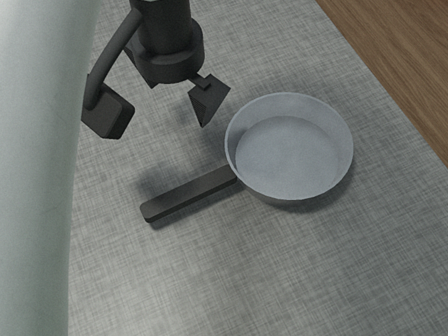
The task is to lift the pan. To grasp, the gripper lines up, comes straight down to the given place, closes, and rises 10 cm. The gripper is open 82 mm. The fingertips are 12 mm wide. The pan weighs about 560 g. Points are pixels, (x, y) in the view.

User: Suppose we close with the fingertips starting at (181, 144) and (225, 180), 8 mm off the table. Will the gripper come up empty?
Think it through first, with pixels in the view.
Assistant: Way in: a finger hits the pan at (231, 166).
Answer: Yes.
